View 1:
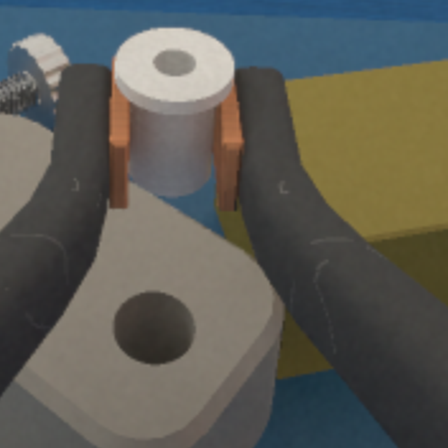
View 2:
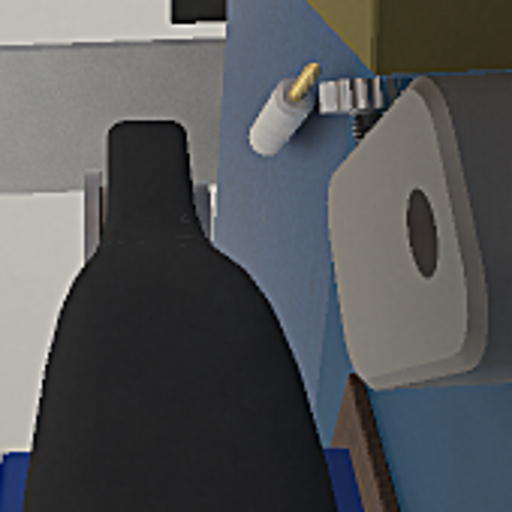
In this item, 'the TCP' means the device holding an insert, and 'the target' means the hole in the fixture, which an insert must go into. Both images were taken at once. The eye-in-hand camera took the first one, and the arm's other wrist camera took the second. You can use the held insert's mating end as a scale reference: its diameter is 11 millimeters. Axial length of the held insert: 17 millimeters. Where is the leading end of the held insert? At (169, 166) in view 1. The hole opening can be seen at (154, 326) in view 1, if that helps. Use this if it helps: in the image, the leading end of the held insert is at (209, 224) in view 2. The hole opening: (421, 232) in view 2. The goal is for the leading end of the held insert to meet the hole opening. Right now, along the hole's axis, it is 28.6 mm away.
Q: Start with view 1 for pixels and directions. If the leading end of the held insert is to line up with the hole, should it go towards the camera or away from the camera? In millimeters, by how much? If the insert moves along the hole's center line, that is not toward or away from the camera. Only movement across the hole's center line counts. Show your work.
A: View 1: tip at (169, 166), hole at (154, 326)
View 2: tip at (209, 224), hole at (421, 232)
Let g be the gap along the axis, d the offset away from view 1's camera, and s the offset to the right in view 1
s ≈ 0.9 mm
In view 1 it looks 19.2 mm out along the axis: 0.6 g + 0.8 d = 19.2
In view 2 it looks 27.5 mm out along the axis: 0.95 g + 0.23 d - 0.23 s = 27.5
Solving: g = 28.5 mm, d = 2.6 mm
=> towards, 2.6 mm

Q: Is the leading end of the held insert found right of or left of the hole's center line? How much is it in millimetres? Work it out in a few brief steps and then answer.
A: Tip at (169, 166), hole at (154, 326)
Gap along the axis ≈ 28.6 mm
Pushed straight in, it lands at (161, 312)
Its miss has a component of 6.5 px right
Scale that way ≈ 6.99 px/mm
Offset = 6.5 / 6.99 = 0.9 mm
=> right, 0.9 mm

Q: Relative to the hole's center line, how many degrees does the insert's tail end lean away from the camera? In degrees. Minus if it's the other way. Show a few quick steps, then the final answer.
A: If it were straight, the insert would be seen about 45° from end-on
It's seen about 47° from end-on
Its tail end leans 47 - 45 = 2° away from the camera, so its tip points towards the camera
=> 2

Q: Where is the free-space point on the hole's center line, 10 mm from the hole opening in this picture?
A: (156, 278)

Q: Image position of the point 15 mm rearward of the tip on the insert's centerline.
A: (174, 73)

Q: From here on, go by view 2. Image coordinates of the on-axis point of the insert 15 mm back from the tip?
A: (98, 225)

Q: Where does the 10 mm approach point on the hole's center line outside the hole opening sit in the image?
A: (348, 236)

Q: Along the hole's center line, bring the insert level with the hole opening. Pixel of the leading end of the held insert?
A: (416, 214)
